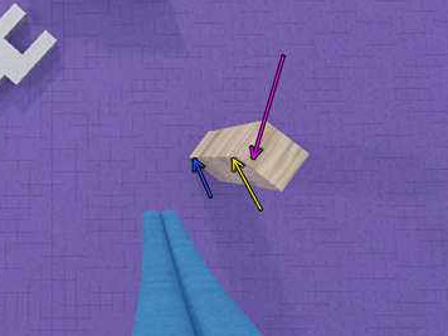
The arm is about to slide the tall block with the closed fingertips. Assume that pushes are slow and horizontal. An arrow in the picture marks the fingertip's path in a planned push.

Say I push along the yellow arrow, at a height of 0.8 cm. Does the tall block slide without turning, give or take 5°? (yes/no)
no
